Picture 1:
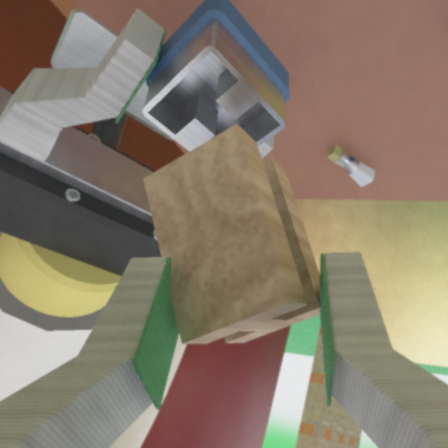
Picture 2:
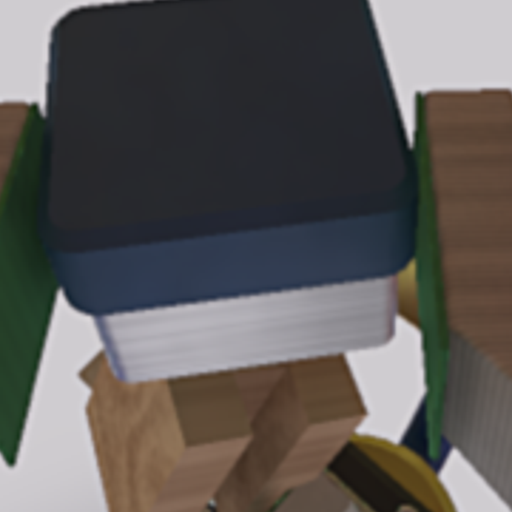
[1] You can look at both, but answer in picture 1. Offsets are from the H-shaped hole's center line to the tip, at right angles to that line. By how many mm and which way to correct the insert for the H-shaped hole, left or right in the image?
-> 3.0 mm left
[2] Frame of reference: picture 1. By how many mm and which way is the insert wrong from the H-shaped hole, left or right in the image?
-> 3.0 mm right
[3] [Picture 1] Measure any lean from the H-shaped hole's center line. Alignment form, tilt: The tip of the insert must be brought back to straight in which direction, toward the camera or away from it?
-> The tip must be brought back 11.6° away from the camera.
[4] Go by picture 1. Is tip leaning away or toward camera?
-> toward
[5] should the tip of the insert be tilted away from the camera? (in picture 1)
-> yes
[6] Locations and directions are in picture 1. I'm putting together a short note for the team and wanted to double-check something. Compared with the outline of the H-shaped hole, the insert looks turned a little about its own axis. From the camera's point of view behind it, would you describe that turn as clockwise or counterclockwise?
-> Clockwise
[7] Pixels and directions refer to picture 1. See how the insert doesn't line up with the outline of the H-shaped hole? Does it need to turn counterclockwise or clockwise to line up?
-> counterclockwise
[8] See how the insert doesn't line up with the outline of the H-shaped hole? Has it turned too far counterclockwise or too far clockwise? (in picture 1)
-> clockwise
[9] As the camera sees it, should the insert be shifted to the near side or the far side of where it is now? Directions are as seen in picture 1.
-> the far side
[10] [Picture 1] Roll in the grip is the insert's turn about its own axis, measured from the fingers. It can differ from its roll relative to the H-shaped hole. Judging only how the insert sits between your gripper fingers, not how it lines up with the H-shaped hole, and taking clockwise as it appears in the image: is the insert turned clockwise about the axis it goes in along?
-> No
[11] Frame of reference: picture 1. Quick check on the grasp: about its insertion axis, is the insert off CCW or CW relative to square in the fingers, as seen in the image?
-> CCW
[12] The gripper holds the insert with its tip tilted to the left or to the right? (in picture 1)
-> The tip is tilted to the left.
